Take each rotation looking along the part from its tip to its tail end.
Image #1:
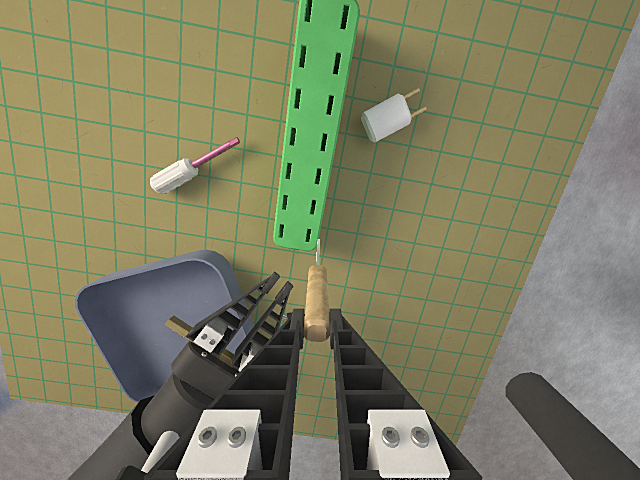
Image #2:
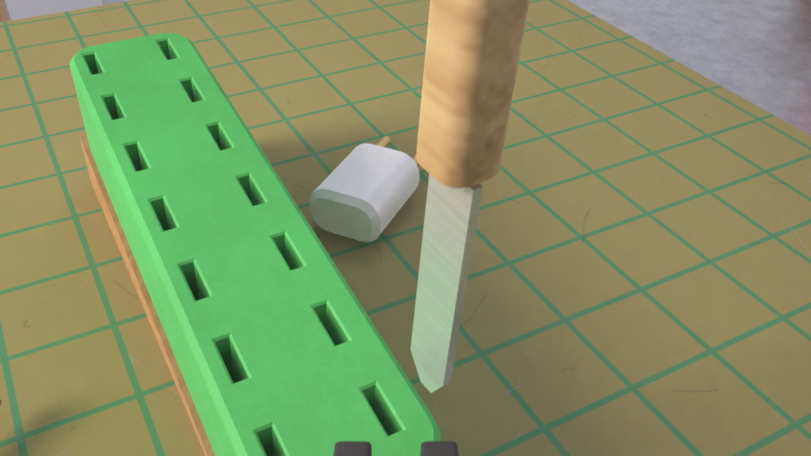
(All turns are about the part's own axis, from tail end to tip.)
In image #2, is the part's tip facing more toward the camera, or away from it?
Away
